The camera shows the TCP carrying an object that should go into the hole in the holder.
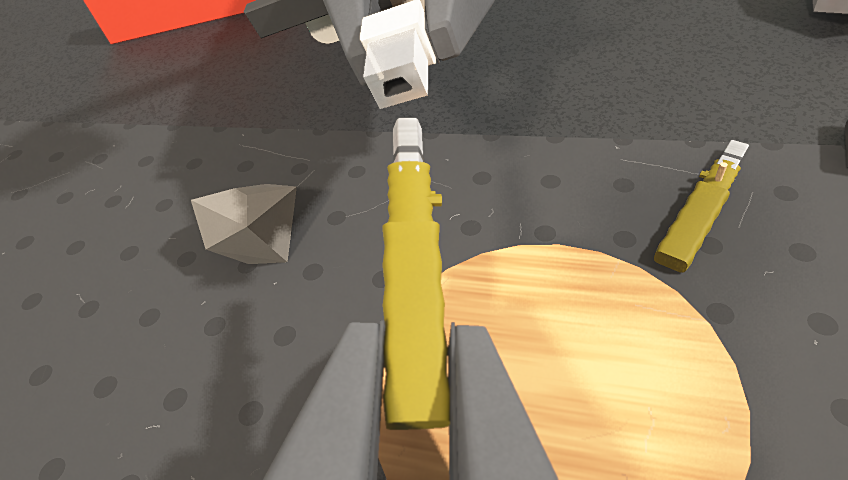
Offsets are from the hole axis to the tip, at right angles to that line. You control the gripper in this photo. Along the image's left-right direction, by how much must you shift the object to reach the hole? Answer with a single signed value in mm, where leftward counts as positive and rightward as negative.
+3.1 mm
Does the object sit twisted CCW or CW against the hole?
It sits twisted 21° CW.
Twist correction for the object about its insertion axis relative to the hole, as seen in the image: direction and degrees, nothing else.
counterclockwise 21°
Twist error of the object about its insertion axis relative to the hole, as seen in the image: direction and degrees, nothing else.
clockwise 21°
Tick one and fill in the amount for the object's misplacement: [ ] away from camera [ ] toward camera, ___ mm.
Away from camera, 4.4 mm
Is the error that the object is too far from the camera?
Yes
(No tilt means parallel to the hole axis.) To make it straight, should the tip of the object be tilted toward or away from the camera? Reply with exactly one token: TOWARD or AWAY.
AWAY
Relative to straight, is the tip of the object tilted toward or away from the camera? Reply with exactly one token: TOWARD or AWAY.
TOWARD
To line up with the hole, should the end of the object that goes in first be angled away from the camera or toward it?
away
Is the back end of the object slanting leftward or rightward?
It slants rightward.
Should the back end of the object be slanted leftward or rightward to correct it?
It should be slanted leftward.
